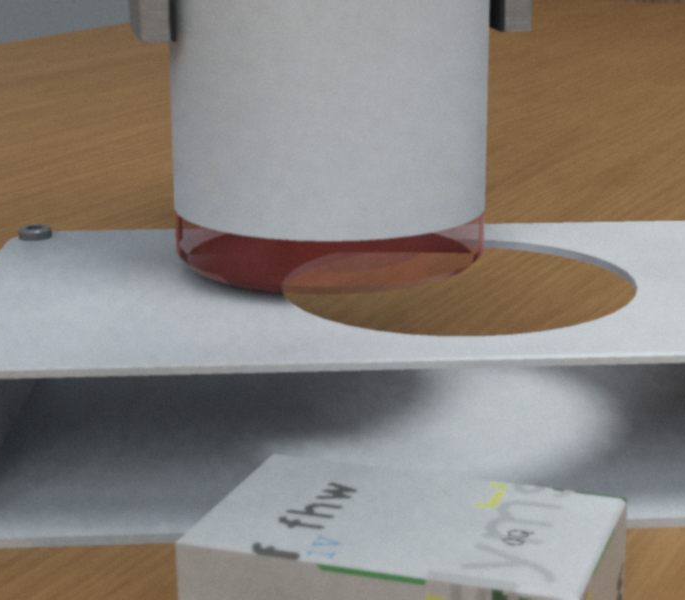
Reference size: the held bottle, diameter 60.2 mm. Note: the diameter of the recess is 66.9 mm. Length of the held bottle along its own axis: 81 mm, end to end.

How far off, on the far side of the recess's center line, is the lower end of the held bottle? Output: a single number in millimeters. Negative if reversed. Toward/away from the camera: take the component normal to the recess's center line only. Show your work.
Bottom at [331, 255], recess at [459, 282]
Gap along the axis ≈ 1.7 mm
Pushed straight in, it lands at [331, 263]
Its miss has a component of 20.0 px away from the camera
Scale that way ≈ 1.38 px/mm
Offset = 20.0 / 1.38 = 14.5 mm
Final answer: 14.5

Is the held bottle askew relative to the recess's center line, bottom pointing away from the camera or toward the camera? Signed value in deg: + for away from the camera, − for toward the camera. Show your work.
If it were straight, the held bottle would be seen about 75° from end-on
It's seen about 75° from end-on
Its upper end leans 75 - 75 = 0°
Final answer: 0

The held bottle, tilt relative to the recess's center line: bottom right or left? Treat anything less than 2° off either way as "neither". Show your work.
Bottom at [331, 255]
30 mm back along its center line: [330, 103]
If it were straight, that would be at [328, 103]
The difference has a component of 2.1 px right
At about 5.23 px/mm, that's 2.1 / 5.23 = 0.4 mm
Its upper end leans asin(0.4 / 30) = 1° that way, so its bottom points left
Final answer: neither
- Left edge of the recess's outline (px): [282, 283]
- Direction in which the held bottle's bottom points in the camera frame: [-0.02, 0.96, 0.28]
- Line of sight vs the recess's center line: 74°
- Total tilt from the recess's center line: 1°
